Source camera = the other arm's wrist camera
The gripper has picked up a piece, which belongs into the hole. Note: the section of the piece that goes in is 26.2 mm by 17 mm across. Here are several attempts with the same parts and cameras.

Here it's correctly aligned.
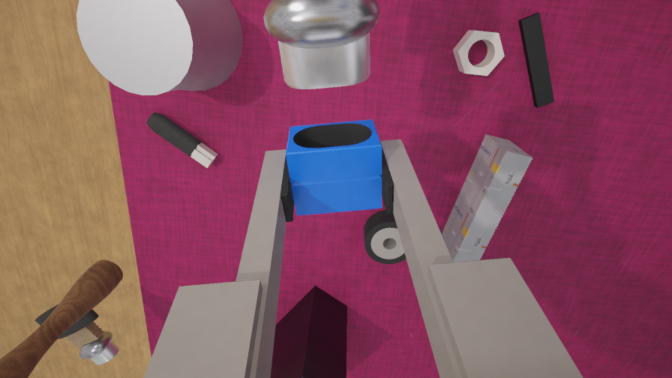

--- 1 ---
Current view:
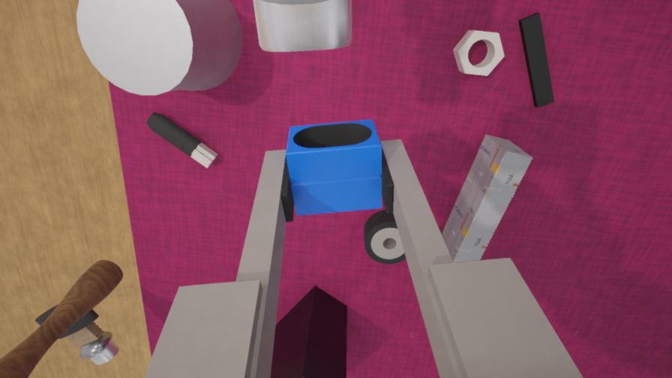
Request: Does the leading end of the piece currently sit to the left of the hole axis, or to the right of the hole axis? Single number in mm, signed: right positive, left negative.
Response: -5.2
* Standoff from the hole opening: 29.1 mm

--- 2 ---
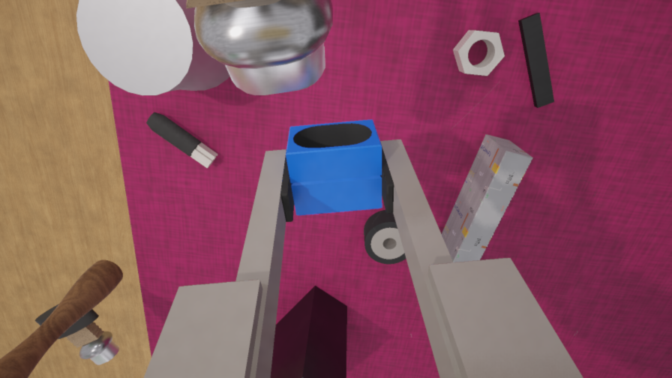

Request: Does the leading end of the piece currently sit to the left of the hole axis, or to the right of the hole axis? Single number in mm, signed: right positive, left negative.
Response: -13.6
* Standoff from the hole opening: 24.9 mm

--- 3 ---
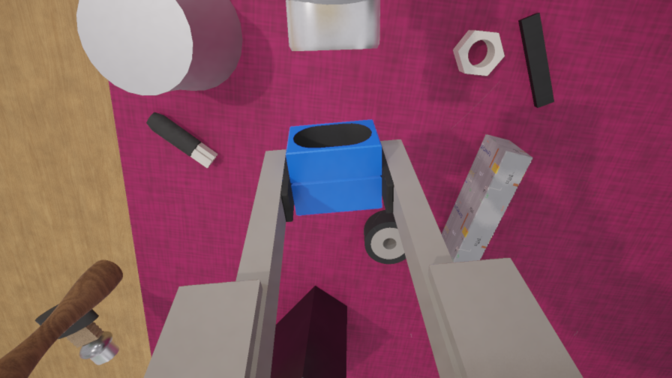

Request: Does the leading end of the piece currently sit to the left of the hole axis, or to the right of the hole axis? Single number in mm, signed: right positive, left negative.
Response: +2.8
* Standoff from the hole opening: 27.1 mm

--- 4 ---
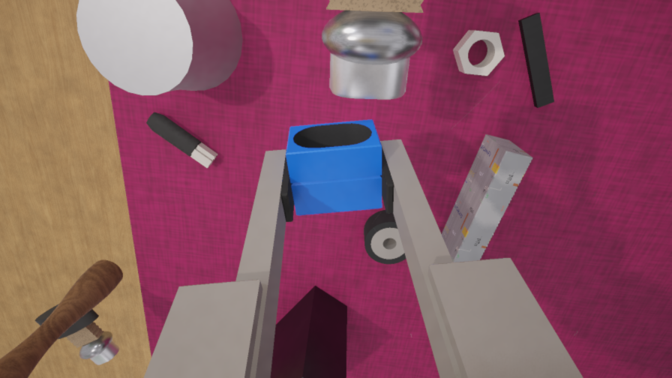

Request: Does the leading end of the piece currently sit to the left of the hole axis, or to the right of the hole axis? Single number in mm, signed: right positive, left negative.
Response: +12.6
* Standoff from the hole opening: 9.4 mm

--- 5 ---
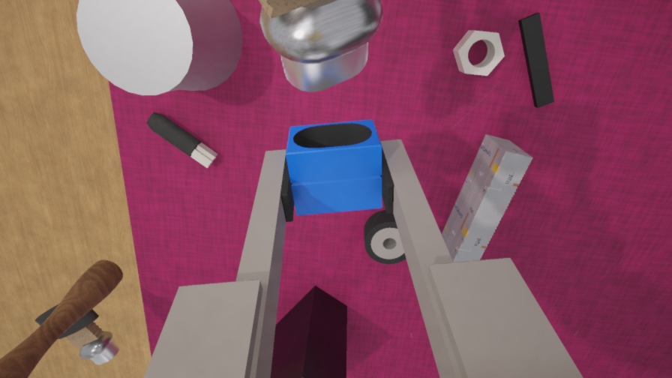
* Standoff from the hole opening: 21.8 mm

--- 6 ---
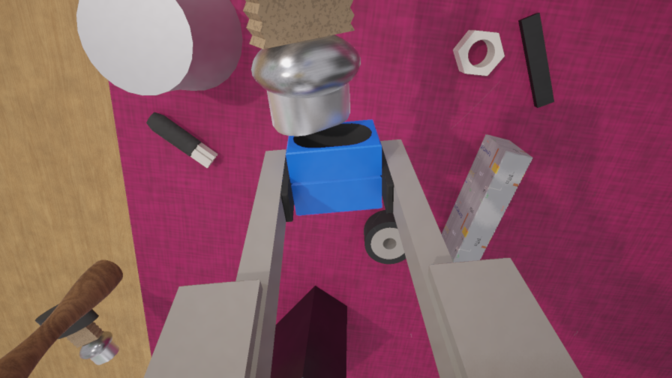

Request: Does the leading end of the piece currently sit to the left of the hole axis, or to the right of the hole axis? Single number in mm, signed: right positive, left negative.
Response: -6.0
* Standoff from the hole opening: 5.9 mm
